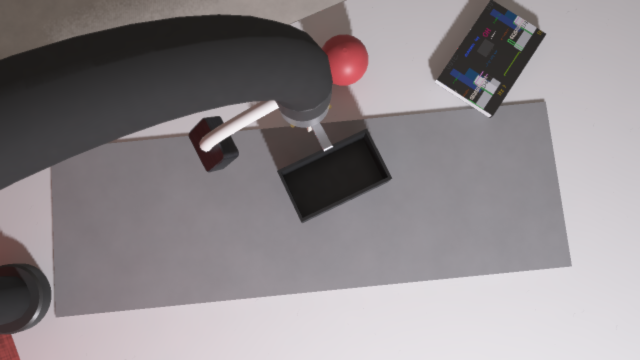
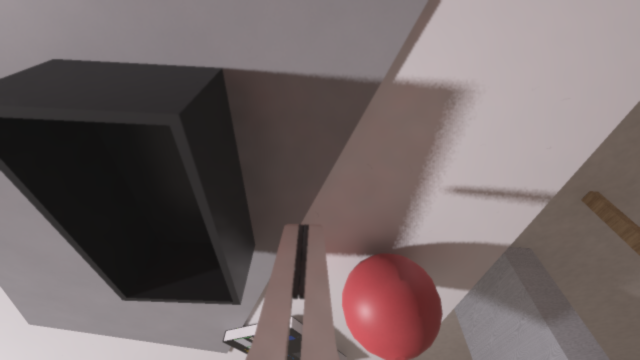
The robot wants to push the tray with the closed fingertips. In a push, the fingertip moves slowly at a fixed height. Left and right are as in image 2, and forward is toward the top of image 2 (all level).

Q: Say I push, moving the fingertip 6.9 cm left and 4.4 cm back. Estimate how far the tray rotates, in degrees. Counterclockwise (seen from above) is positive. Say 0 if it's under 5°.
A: -27
